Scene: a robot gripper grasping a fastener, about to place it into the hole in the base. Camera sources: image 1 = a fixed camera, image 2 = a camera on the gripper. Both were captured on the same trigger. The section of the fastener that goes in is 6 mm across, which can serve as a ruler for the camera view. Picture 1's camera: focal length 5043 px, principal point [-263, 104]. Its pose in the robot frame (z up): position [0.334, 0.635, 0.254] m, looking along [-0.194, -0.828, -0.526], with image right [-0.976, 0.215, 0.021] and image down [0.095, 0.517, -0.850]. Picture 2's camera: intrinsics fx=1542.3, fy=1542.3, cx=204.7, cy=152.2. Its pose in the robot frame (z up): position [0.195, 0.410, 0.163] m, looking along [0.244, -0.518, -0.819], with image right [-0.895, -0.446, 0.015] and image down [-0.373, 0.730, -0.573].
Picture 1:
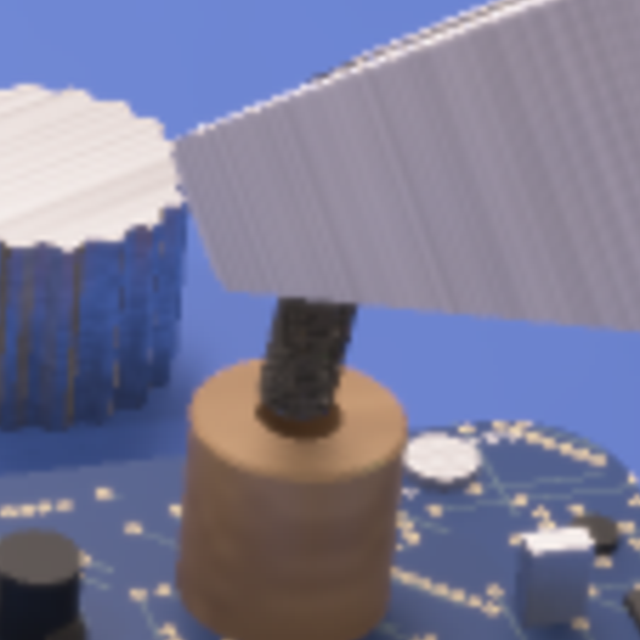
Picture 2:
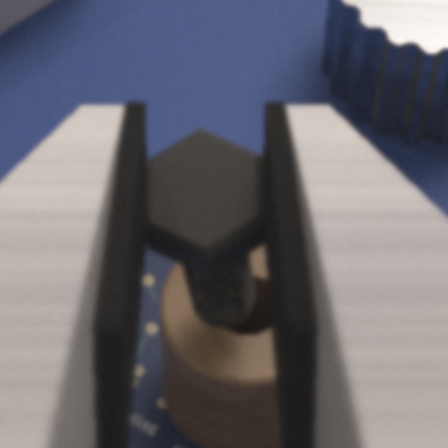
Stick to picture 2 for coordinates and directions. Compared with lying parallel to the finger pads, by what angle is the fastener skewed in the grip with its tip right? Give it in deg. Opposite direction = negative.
+4
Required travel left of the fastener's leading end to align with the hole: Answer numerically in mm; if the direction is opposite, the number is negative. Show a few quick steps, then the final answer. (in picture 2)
Tip at [223, 298], hole at [247, 304]
Gap along the axis ≈ 3.9 mm
Pushed straight in, it lands at [222, 319]
Its miss has a component of 23.9 px left
Scale that way ≈ 10.64 px/mm
Offset = 23.9 / 10.64 = 2.2 mm
Answer: -2.2
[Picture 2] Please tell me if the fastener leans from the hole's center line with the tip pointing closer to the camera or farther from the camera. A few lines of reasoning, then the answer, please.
Tip at [223, 298]
20 mm back along its center line: [208, 222]
If it were straight, that would be at [229, 176]
The difference has a component of 43.7 px closer to the camera
At about 10.41 px/mm, that's 43.7 / 10.41 = 4.2 mm
Its top leans asin(4.2 / 20) = 12° that way, so its tip points farther from the camera
Answer: farther
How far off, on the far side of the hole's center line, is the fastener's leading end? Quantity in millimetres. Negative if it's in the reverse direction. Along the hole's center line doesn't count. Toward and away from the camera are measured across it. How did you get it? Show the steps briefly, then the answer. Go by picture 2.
Picture 2: tip at [223, 298], hole at [247, 304]
Picture 1: tip at [295, 393], hole at [299, 414]
Let g be the gap along the axis, d the offset away from picture 2's camera, and s the offset to the right in picture 2
s ≈ -2.2 mm
In picture 2 it looks 0.4 mm out along the axis: 0.49 g + 0.87 d + 0.01 s = 0.4
In picture 1 it looks 1.6 mm out along the axis: 0.82 g + 0.41 d + 0.39 s = 1.6
Solving: g = 3.8 mm, d = -1.7 mm
Answer: -1.7
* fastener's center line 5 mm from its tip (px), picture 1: [306, 347]
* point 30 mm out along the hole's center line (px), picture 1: [333, 76]
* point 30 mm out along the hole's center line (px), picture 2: [261, 116]
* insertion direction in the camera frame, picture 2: [-0.02, 0.57, 0.82]
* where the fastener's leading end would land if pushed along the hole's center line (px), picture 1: [291, 435]
